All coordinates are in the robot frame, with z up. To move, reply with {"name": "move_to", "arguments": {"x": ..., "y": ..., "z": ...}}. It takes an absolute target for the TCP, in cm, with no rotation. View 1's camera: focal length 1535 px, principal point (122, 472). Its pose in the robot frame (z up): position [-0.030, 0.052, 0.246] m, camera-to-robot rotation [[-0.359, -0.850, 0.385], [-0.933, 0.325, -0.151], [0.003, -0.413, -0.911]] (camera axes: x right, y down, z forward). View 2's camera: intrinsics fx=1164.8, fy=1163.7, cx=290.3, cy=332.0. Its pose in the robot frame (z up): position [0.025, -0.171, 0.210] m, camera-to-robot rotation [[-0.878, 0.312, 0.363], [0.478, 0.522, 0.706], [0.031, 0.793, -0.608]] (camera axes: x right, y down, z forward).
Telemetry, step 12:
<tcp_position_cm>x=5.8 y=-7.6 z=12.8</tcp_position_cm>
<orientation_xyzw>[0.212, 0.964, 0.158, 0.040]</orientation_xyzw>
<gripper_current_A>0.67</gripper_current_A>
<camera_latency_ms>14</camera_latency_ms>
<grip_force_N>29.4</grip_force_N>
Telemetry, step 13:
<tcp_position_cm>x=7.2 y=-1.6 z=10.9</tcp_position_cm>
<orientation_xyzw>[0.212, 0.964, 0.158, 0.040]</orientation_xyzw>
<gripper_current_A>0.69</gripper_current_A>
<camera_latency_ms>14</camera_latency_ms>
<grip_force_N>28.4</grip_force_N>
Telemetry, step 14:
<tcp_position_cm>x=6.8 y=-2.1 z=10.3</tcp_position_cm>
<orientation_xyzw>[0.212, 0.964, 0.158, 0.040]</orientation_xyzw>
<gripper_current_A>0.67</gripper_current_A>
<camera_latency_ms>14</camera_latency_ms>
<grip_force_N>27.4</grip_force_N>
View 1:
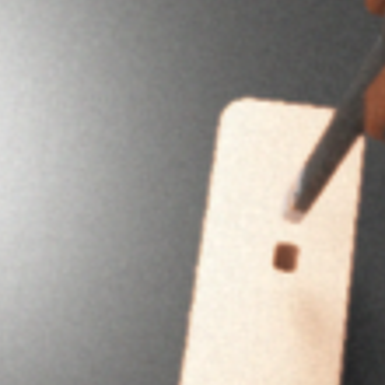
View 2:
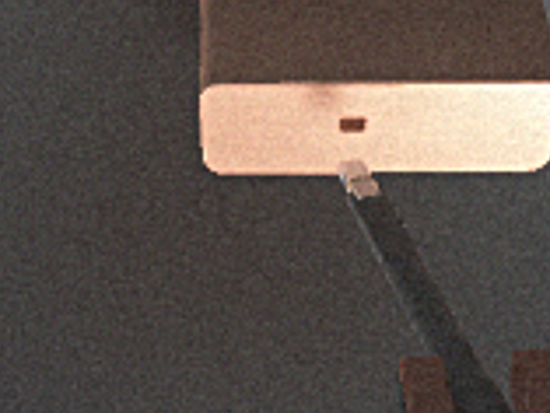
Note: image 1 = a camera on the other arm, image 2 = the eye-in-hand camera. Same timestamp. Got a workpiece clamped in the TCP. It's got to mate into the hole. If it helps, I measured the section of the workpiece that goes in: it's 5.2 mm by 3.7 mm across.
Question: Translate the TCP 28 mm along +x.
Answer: {"name": "move_to", "arguments": {"x": 9.6, "y": -2.1, "z": 10.3}}
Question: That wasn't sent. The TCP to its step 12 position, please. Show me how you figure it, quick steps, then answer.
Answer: Now at x=6.8 y=-2.1 z=10.3
Move by x=-1.0 y=-5.5 z=2.5
x: 6.8 - 1.0 = 5.8
y: -2.1 - 5.5 = -7.6
z: 10.3 + 2.5 = 12.8
So: {"name": "move_to", "arguments": {"x": 5.8, "y": -7.6, "z": 12.8}}
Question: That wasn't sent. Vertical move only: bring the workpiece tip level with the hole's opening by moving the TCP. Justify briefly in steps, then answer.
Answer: Now at x=6.8 y=-2.1 z=10.3
Move by x=0.0 y=0.0 z=-1.2
x: 6.8 + 0.0 = 6.8
y: -2.1 + 0.0 = -2.1
z: 10.3 - 1.2 = 9.1
So: {"name": "move_to", "arguments": {"x": 6.8, "y": -2.1, "z": 9.1}}
